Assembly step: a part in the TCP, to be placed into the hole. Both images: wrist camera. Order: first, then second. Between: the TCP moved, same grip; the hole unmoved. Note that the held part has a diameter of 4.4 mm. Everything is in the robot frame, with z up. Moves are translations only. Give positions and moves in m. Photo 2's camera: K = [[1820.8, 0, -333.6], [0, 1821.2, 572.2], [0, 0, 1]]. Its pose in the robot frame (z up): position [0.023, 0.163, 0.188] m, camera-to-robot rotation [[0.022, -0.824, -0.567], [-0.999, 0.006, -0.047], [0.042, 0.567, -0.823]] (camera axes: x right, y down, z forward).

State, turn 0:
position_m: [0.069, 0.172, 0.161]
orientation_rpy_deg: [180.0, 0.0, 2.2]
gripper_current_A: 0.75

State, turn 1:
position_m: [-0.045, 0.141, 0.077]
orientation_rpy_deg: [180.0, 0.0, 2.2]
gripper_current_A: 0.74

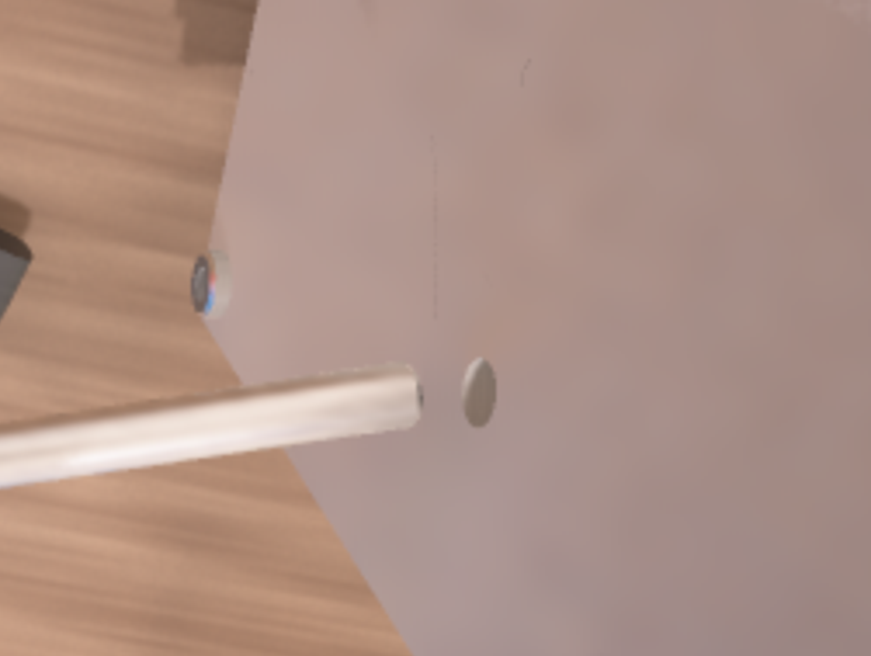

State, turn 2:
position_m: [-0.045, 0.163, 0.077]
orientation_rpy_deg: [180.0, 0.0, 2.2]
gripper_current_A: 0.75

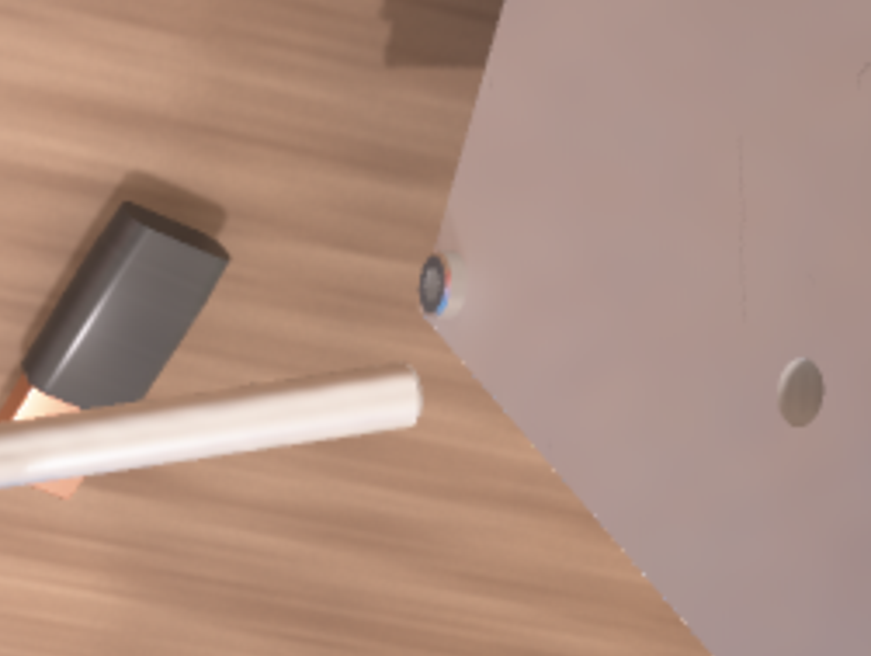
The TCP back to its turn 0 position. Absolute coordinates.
[0.069, 0.172, 0.161]

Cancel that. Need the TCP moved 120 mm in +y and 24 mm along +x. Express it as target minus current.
[0.024, 0.120, 0.000]

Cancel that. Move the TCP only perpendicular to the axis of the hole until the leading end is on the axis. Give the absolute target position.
[-0.045, 0.163, 0.077]
